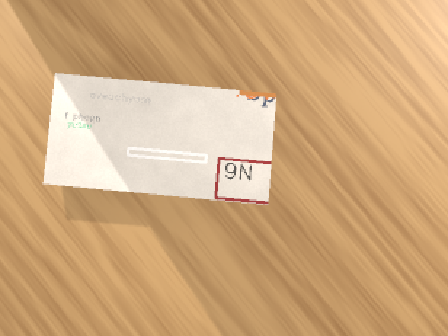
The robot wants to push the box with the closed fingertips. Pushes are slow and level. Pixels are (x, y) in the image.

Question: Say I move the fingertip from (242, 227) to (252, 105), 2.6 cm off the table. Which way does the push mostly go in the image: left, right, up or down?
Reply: up

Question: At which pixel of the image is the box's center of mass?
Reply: (160, 136)

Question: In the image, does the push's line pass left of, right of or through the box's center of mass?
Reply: Right of it

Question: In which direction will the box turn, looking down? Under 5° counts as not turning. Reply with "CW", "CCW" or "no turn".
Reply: CCW
